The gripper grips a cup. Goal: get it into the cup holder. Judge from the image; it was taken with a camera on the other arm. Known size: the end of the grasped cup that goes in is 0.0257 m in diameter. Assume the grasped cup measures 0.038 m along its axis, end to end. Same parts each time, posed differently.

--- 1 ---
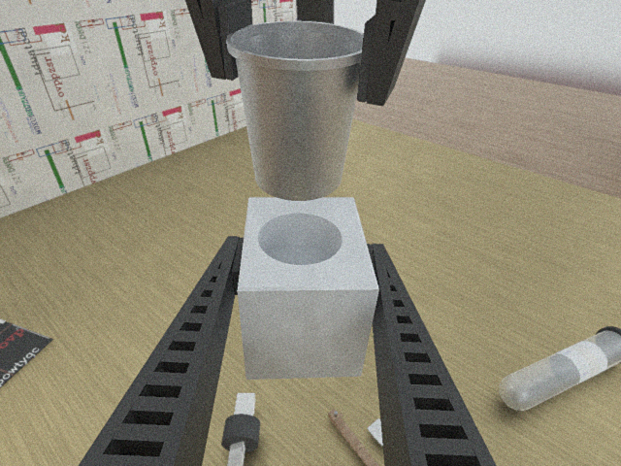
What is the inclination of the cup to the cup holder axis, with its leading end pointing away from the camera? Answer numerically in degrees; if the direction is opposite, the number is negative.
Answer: 3

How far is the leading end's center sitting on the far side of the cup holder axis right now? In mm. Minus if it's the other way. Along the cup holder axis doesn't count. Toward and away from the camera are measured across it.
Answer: -2.7

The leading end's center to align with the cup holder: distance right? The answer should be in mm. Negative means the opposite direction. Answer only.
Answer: 1.1

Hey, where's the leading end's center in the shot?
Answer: [298, 176]

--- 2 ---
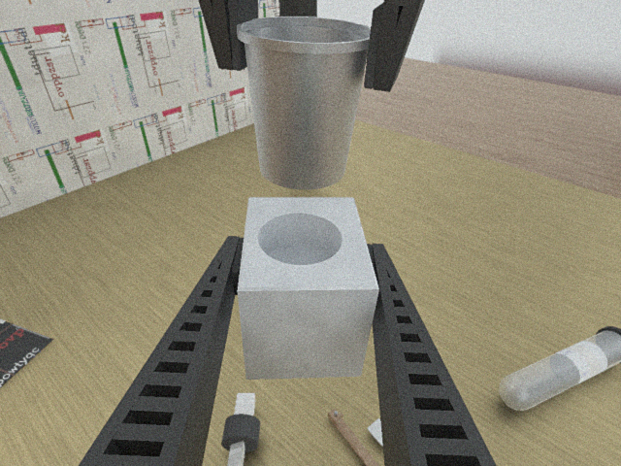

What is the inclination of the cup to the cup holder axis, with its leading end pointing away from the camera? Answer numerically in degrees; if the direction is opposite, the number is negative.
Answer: 0

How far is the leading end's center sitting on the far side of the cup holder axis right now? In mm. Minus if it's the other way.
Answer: 0.0

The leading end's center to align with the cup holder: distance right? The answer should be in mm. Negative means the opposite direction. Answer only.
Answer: 0.0

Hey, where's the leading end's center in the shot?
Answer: [302, 168]

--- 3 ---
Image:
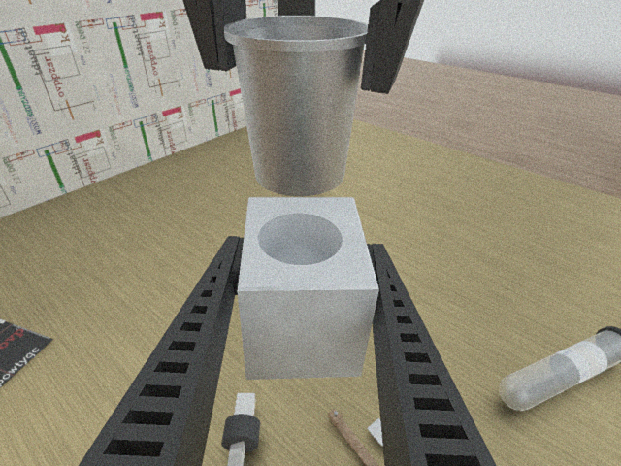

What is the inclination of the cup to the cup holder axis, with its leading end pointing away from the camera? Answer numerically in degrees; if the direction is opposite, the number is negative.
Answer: -1

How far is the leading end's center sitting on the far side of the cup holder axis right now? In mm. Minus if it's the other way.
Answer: -5.6

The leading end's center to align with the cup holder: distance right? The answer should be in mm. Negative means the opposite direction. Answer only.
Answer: 0.7

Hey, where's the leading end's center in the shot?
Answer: [300, 173]

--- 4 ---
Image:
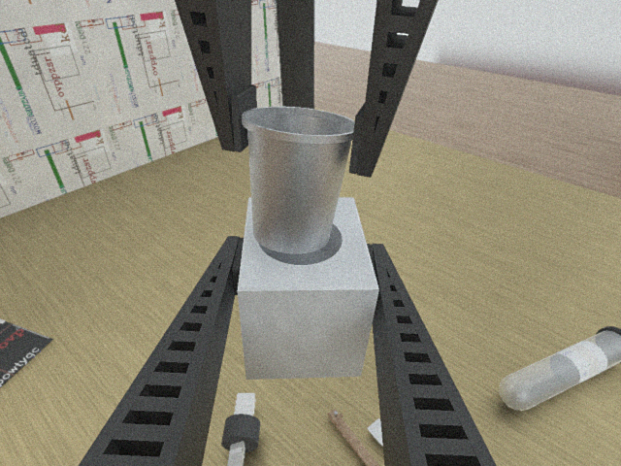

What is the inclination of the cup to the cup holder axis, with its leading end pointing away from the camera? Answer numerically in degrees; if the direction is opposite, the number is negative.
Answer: -8

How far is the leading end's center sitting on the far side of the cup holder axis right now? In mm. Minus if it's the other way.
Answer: -1.1

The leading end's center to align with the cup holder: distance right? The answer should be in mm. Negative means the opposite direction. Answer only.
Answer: 3.0

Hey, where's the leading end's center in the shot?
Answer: [291, 233]

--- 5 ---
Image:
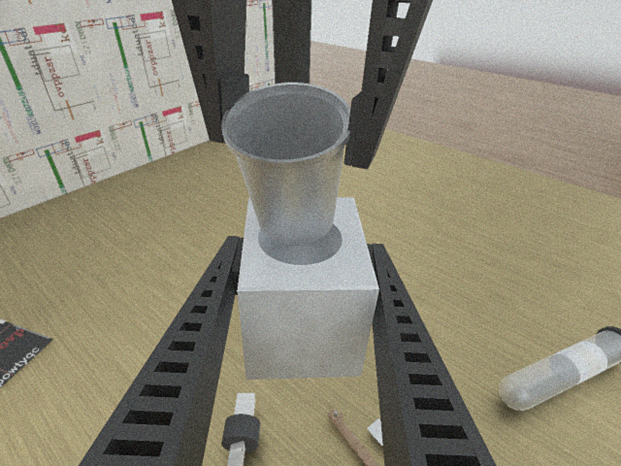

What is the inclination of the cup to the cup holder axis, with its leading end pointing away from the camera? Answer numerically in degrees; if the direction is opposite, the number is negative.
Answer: 14

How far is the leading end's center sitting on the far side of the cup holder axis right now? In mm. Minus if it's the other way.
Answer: 2.0

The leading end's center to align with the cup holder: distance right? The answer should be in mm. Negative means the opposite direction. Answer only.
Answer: 1.6

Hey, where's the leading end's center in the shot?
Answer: [296, 215]

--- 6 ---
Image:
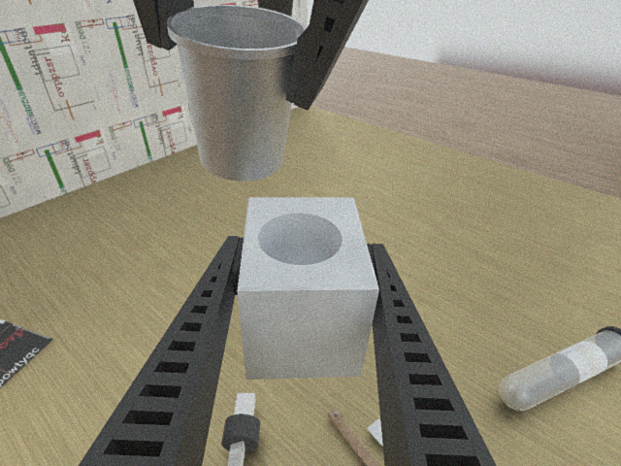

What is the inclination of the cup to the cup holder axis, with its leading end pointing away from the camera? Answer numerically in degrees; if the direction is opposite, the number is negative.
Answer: 7

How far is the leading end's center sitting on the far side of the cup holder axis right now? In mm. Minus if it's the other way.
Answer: 7.7

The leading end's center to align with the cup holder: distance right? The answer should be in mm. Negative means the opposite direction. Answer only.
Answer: 18.5

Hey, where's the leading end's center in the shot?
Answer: [242, 156]

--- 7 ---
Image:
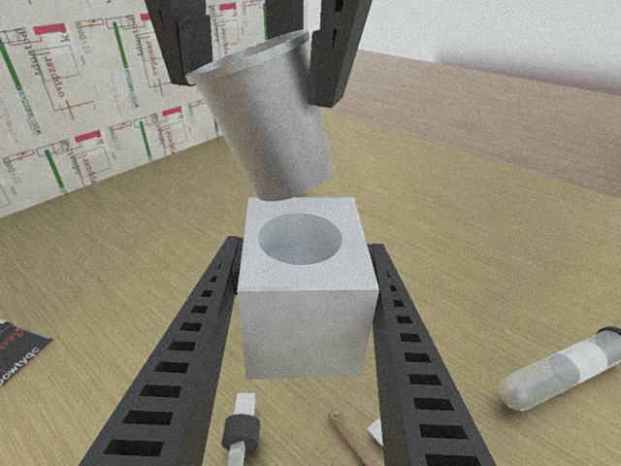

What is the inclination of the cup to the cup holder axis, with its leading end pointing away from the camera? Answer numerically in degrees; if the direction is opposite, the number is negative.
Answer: -6

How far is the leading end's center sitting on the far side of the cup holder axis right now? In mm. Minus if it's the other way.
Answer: 0.8

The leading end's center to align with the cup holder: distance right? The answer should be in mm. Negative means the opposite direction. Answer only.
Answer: 2.6

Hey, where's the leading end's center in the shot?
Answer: [293, 179]

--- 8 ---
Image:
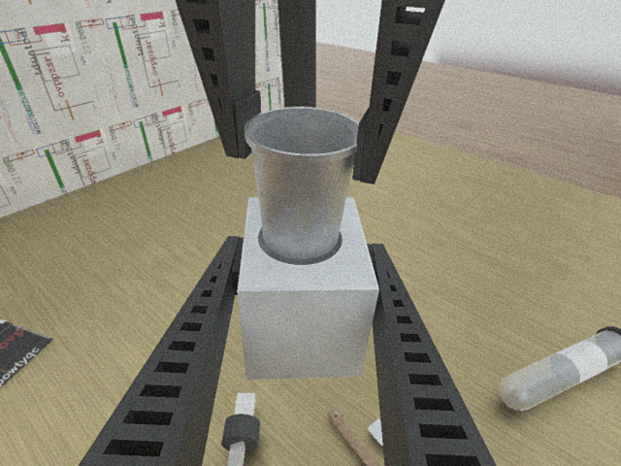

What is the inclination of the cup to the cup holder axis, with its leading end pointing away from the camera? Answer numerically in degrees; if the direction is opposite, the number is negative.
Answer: 1

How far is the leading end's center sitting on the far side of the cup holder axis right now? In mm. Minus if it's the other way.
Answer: 0.6

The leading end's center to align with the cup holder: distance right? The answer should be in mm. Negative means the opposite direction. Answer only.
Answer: -0.2

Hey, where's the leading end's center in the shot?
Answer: [300, 234]
